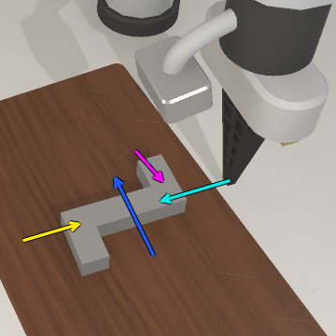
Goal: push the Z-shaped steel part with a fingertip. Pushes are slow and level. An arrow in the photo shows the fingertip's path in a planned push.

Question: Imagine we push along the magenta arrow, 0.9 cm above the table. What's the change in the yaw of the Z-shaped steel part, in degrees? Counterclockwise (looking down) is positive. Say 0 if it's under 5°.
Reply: -18
